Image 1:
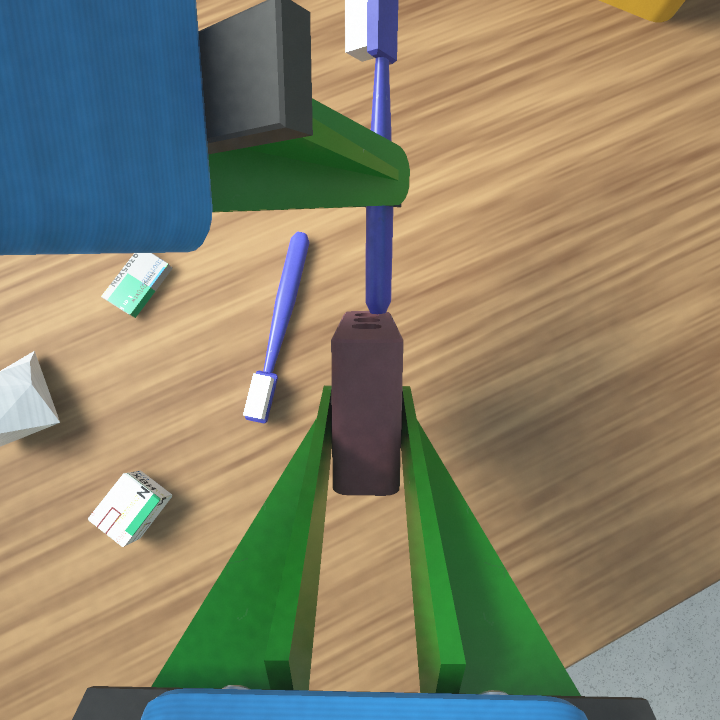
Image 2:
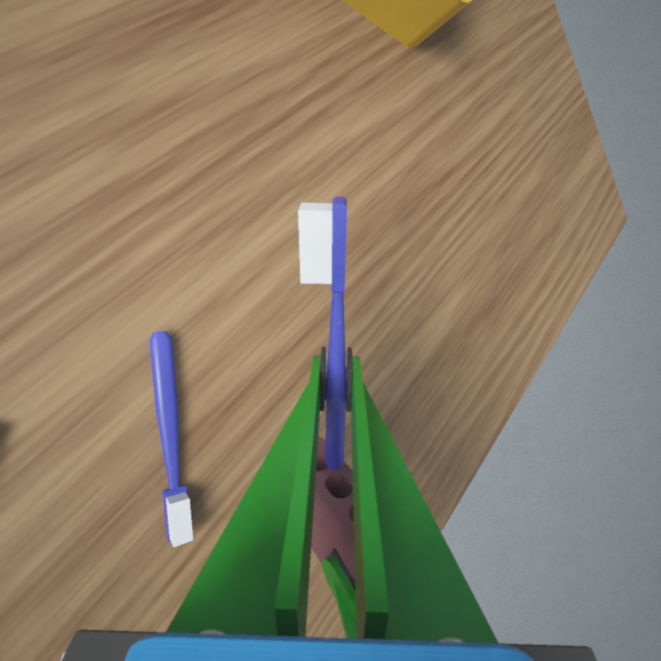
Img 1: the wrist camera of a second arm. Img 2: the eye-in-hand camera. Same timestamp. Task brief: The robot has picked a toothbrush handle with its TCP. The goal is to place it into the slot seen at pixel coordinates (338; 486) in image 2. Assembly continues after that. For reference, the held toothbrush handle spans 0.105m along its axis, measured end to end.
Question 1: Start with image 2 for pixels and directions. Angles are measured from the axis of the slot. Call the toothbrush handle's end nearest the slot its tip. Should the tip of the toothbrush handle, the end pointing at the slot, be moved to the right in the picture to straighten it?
Yes

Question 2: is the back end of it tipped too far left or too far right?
right

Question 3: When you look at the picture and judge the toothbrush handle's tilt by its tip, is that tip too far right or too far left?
The tip is too far left.

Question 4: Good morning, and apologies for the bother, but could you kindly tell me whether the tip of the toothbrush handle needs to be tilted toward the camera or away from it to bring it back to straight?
Toward

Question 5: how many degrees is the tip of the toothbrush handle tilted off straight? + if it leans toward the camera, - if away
-2°

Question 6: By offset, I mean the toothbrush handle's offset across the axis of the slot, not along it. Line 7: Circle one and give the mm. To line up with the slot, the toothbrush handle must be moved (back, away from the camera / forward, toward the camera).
Forward, toward the camera, 9.6 mm

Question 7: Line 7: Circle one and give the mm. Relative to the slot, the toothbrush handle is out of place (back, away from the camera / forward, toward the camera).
Back, away from the camera, 9.6 mm

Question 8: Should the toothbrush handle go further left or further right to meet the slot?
right

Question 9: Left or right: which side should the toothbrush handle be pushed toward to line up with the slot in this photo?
right

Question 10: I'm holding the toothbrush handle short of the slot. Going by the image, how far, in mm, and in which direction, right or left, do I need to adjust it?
1.4 mm, right

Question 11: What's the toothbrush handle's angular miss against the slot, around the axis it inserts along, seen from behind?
35 degrees clockwise
